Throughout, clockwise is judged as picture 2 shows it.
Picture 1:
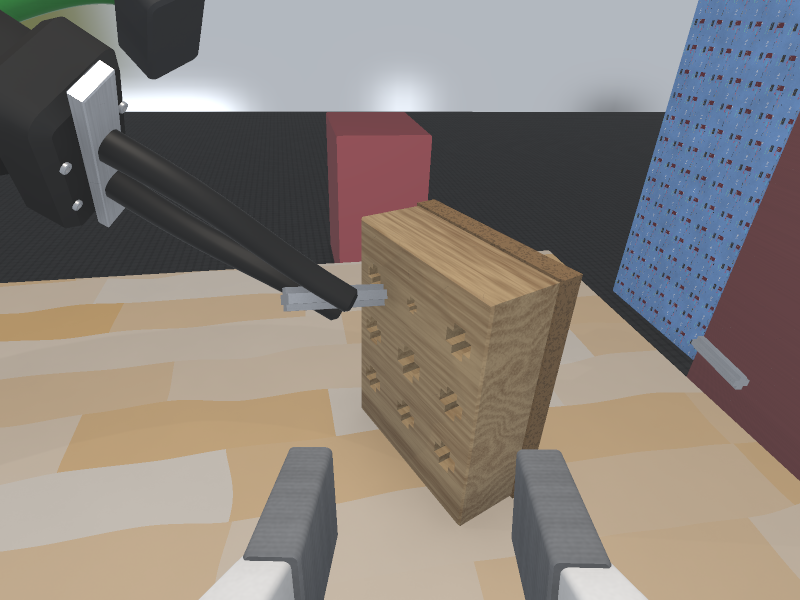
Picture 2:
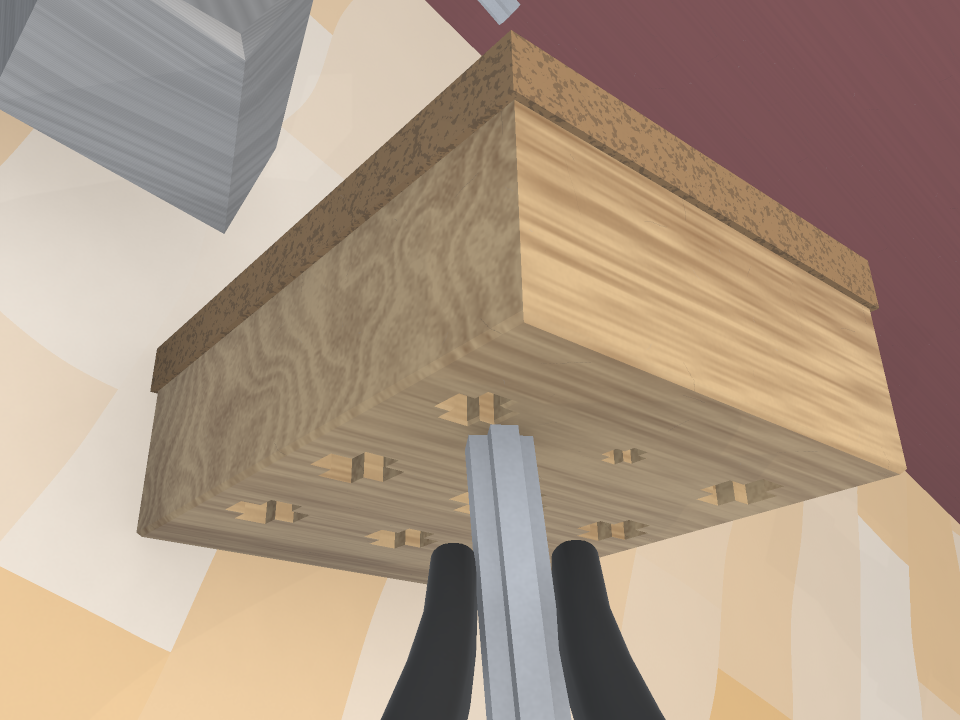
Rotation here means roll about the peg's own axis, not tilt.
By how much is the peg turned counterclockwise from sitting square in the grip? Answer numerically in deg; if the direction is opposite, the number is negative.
-11

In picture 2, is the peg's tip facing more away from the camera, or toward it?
Away
